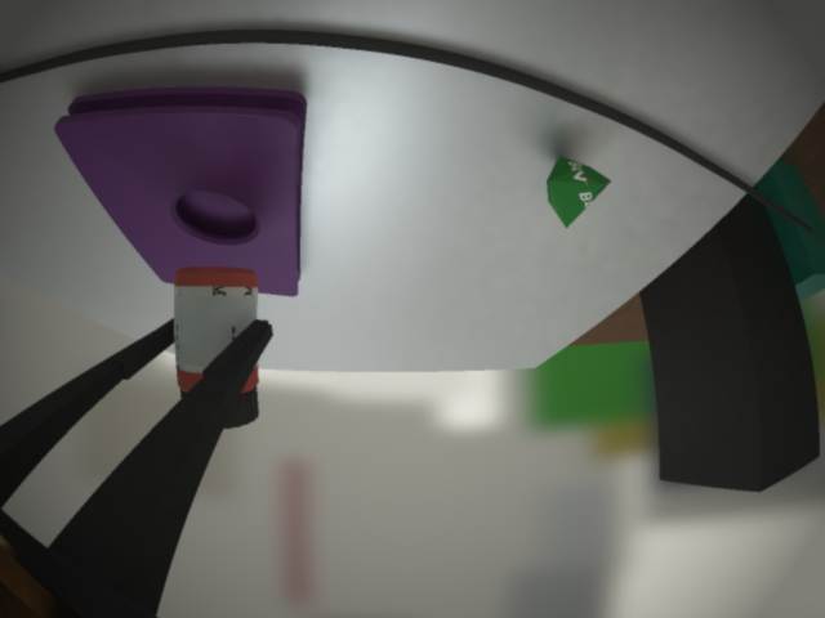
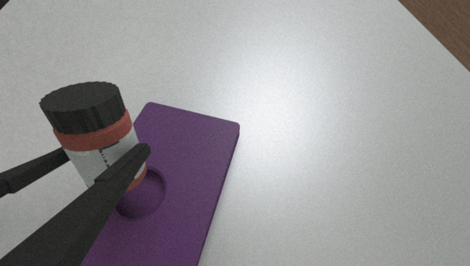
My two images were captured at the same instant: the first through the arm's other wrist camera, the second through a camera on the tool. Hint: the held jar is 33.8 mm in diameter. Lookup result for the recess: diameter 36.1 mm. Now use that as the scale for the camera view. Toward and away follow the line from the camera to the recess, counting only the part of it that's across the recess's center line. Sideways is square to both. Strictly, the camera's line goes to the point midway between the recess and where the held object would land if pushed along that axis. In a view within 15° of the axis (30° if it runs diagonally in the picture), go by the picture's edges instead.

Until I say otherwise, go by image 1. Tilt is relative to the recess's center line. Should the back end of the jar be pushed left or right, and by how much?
Left, 12°
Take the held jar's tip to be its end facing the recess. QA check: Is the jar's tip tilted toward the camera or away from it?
The tip is tilted 18° toward the camera.
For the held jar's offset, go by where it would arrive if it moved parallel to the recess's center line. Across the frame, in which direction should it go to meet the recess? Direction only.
left
